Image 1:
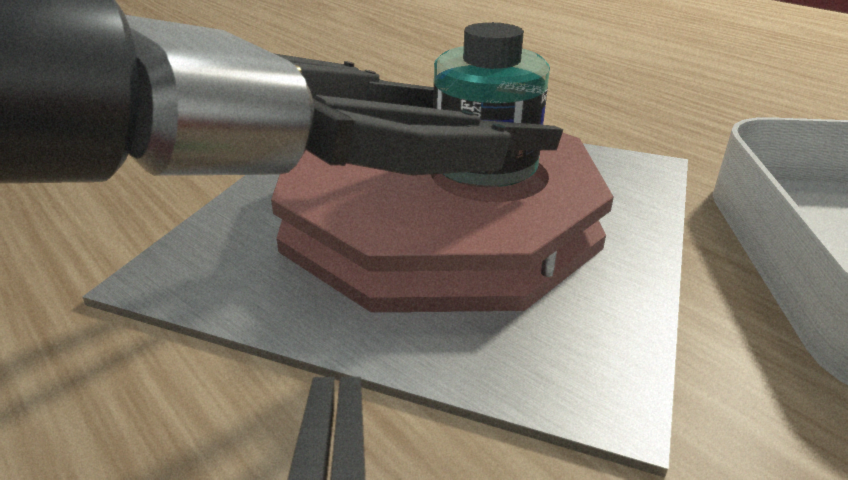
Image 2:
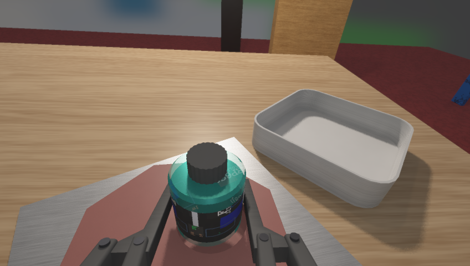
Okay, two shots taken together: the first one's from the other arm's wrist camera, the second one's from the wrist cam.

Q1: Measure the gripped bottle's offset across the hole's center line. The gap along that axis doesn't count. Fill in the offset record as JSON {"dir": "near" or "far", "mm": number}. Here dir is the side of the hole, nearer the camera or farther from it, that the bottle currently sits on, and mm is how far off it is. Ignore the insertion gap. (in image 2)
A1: {"dir": "near", "mm": 1.0}
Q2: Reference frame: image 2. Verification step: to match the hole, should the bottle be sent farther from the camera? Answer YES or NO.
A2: YES
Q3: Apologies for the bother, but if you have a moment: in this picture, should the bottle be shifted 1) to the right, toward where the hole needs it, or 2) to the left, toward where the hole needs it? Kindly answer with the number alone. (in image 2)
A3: 1
